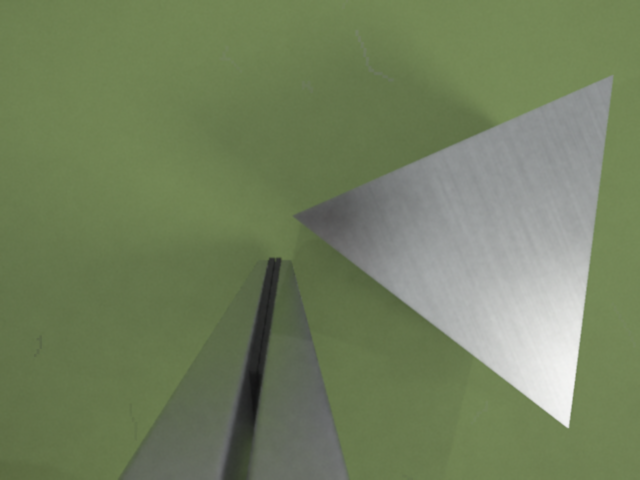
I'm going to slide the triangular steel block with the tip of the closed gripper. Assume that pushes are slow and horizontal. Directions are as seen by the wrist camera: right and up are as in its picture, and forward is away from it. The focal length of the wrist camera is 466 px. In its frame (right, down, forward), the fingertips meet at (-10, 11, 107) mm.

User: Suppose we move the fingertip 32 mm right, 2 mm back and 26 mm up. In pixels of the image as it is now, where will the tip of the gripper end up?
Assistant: (417, 175)

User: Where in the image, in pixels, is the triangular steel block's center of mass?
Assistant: (451, 234)

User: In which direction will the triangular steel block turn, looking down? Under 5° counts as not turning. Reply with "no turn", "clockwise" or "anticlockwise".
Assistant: clockwise
